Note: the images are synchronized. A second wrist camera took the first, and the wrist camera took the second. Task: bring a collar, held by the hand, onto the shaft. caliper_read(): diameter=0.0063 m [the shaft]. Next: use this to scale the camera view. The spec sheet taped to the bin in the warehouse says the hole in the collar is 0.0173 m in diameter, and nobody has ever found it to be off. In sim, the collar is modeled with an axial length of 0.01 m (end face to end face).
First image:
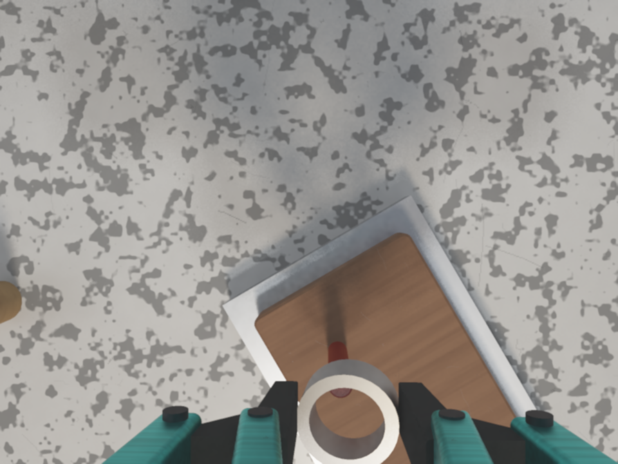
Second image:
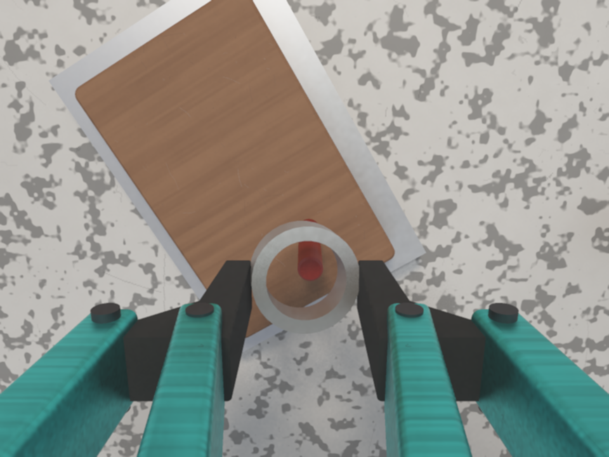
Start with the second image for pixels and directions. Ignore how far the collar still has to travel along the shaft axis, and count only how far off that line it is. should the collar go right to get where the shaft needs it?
yes
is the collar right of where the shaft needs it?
no
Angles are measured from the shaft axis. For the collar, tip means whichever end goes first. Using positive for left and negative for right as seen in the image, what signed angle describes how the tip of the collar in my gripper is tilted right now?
8°
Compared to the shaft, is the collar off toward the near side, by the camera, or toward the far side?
Toward the near side, 2.3 mm.
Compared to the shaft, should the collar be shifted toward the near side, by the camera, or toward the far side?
Toward the far side, 2.3 mm.
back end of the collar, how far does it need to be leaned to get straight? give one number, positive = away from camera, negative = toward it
+7°
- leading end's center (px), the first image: (350, 404)
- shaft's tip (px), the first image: (340, 386)
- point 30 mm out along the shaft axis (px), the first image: (344, 432)
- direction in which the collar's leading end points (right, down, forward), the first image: [0.17, -0.15, 0.97]
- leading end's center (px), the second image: (300, 271)
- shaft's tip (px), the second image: (310, 269)
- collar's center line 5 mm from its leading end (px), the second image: (303, 276)
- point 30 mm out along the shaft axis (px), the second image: (312, 323)
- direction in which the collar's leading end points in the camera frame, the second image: [-0.14, -0.14, 0.98]
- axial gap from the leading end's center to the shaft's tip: 7.1 mm
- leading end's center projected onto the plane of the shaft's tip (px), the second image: (300, 261)
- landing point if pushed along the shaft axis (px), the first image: (349, 395)
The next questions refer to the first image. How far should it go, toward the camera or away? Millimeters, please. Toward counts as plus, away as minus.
+2.5 mm
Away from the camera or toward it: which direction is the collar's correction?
Toward the camera.
